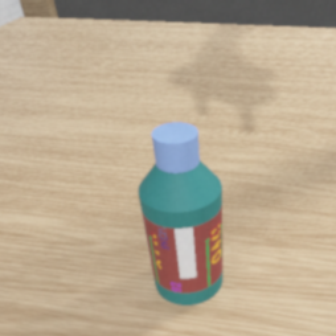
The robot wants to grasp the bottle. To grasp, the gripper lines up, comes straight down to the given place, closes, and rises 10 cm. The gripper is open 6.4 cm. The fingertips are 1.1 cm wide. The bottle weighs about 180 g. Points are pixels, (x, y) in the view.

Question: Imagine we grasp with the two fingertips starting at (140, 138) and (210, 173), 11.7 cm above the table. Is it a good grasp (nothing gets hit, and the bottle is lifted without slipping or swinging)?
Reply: Yes
